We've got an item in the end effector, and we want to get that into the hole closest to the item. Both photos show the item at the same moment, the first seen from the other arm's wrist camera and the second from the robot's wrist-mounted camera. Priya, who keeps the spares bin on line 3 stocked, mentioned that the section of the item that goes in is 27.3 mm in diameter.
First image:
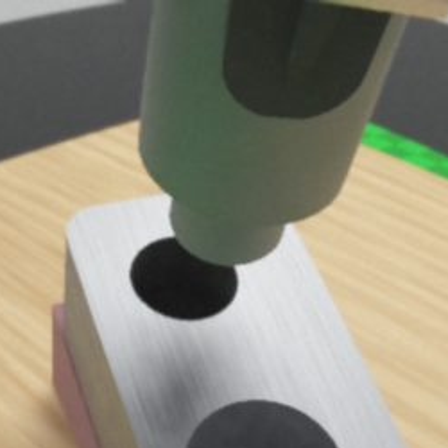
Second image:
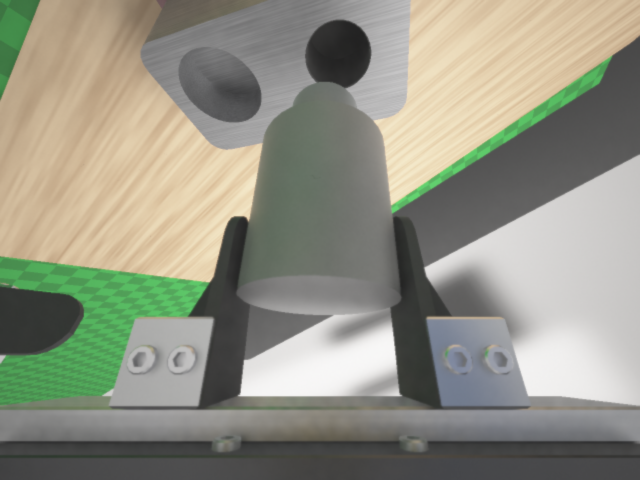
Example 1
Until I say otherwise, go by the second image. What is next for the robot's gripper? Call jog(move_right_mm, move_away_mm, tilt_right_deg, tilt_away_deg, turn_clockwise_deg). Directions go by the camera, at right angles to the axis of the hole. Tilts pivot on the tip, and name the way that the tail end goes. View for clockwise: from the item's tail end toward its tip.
jog(5.7, -5.5, 0, 1, 0)

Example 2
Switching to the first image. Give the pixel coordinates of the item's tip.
(225, 223)

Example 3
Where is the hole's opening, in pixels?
(184, 276)

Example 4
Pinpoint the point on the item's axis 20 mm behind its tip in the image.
(240, 163)

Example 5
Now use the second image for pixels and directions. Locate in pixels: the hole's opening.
(337, 58)

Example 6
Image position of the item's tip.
(324, 112)

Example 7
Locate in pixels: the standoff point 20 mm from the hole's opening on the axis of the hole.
(338, 88)

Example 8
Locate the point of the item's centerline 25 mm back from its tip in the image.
(323, 157)

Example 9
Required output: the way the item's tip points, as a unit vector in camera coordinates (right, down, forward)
[0.03, -0.90, 0.44]

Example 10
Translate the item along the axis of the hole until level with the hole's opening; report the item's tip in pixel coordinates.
(325, 71)

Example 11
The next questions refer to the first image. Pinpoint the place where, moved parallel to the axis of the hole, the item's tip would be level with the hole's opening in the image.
(207, 293)

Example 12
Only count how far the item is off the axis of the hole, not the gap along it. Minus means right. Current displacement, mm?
-6.9 mm

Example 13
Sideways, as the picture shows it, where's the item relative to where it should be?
Too far right
